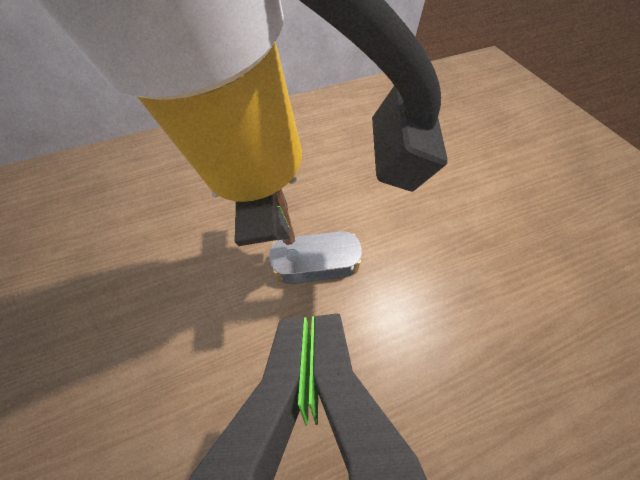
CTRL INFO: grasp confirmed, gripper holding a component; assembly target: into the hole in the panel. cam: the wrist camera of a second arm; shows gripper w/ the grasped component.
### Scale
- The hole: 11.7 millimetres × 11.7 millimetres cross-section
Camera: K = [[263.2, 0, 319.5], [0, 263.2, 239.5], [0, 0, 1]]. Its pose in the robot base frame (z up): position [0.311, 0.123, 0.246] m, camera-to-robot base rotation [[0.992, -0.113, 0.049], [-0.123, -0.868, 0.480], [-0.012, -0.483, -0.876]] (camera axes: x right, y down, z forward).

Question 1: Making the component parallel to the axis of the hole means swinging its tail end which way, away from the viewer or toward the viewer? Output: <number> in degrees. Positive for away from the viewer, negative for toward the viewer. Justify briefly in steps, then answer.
Lower end at (289, 239)
50 mm back along its center line: (277, 203)
If it were straight, that would be at (281, 204)
The difference has a component of 2.5 px away from the viewer
At about 1.14 px/mm, that's 2.5 / 1.14 = 2.2 mm
Its tail end leans asin(2.2 / 50) = 3° that way, so its lower end points toward the viewer
Answer: -3
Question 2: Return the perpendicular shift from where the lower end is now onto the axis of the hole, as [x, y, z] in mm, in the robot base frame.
[0.2, -5.8, 0.0]
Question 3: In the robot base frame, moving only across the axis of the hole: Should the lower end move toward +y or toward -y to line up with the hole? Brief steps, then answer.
Move to the right ≈ -0.6 mm, along [0.99, 0.14, 0.00]
Move away from the viewer ≈ -5.8 mm, along [-0.14, 0.99, 0.00]
y: -0.6 × 0.14 + -5.8 × 0.99 = -5.8 mm
Answer: -y
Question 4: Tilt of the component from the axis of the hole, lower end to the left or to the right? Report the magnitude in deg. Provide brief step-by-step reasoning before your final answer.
Lower end at (289, 239)
50 mm back along its center line: (277, 203)
If it were straight, that would be at (281, 204)
The difference has a component of 3.0 px to the left
At about 1.43 px/mm, that's 3.0 / 1.43 = 2.1 mm
Its tail end leans asin(2.1 / 50) = 2° that way, so its lower end points to the right
Answer: 2 degrees right
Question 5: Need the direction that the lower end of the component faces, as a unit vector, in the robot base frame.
[0.05, -0.04, -1.00]
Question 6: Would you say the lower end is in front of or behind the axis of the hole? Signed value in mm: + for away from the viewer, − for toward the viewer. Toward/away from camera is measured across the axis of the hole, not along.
5.8
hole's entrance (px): (292, 254)
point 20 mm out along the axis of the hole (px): (289, 244)
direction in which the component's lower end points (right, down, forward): [0.06, 0.51, 0.86]
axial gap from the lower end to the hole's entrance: 19.1 mm
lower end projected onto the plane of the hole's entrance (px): (291, 249)
